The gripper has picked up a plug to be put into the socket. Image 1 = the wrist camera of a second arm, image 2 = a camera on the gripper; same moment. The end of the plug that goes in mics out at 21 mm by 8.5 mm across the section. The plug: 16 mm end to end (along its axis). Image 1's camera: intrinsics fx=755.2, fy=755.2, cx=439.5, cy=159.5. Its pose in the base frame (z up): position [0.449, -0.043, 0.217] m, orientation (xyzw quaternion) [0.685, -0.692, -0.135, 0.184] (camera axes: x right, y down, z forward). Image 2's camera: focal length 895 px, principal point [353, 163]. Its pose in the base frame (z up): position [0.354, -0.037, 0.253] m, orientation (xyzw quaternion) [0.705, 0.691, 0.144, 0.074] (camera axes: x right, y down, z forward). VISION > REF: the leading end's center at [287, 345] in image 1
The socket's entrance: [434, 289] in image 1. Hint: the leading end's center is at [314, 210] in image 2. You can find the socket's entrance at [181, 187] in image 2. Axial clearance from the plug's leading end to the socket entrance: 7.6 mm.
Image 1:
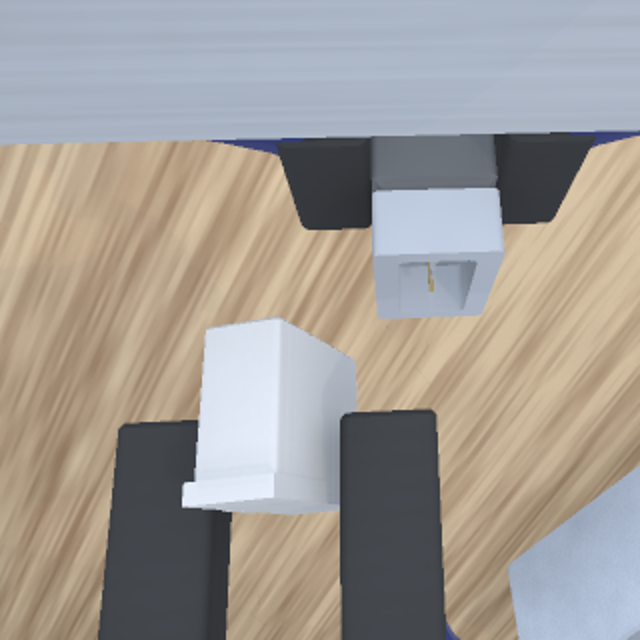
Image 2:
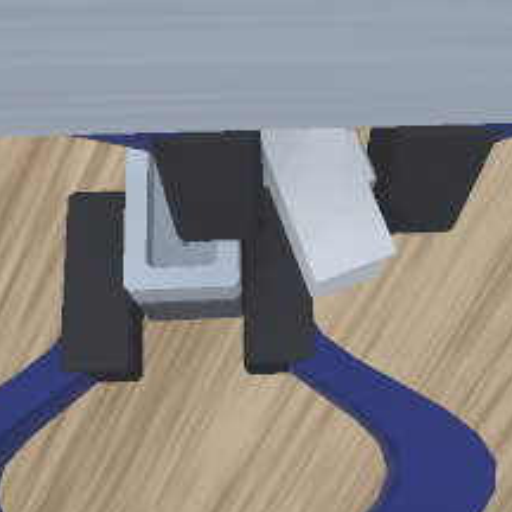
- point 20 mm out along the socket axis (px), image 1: [442, 461]
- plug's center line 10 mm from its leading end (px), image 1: [285, 439]
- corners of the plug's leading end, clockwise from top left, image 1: [202, 327], [280, 315], [358, 359], [294, 368]
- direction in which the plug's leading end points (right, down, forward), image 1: [-0.07, -0.88, 0.47]
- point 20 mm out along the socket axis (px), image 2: [163, 130]
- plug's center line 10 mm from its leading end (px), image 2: [316, 187]
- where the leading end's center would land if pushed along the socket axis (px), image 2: [312, 227]
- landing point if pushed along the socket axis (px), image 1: [290, 279]
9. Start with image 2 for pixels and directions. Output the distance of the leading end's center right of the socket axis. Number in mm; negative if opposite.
+16.4
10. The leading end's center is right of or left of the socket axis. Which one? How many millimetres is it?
16.4 mm right
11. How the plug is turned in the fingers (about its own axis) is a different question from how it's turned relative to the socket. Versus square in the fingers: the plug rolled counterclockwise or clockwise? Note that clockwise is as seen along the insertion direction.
counterclockwise
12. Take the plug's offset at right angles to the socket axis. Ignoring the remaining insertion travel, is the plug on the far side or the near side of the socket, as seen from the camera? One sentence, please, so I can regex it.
It is on the near side.
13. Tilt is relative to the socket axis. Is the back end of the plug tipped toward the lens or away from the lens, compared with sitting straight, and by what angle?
Toward the lens, 2°
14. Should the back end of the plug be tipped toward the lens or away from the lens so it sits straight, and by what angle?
Away from the lens, 2°
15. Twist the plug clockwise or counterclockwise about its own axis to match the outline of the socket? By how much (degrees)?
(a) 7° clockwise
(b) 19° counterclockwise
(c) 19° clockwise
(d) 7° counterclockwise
c
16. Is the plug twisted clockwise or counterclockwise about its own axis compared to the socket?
counterclockwise
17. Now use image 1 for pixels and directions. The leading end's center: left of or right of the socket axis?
left
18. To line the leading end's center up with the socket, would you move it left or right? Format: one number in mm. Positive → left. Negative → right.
-17.2
